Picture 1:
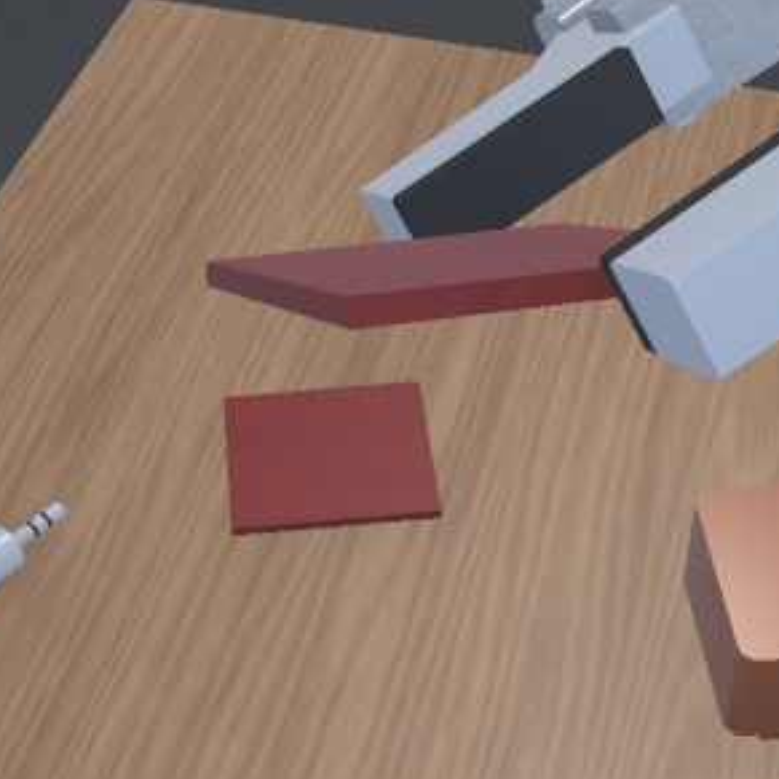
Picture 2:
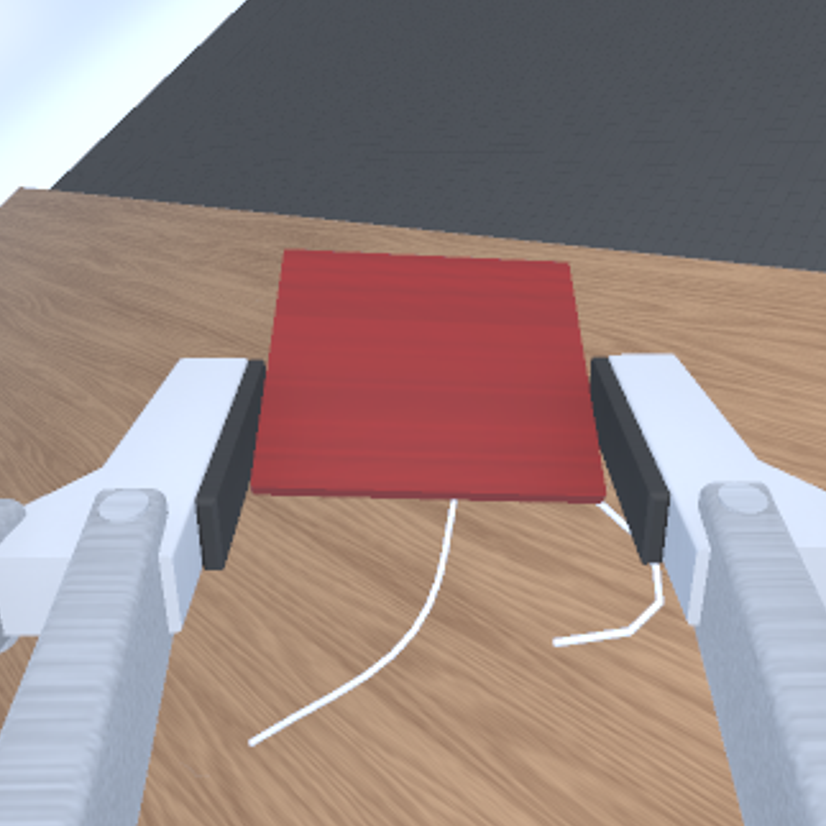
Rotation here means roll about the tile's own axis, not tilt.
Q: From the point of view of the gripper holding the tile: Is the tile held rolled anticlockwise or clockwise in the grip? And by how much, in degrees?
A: clockwise, 4 degrees
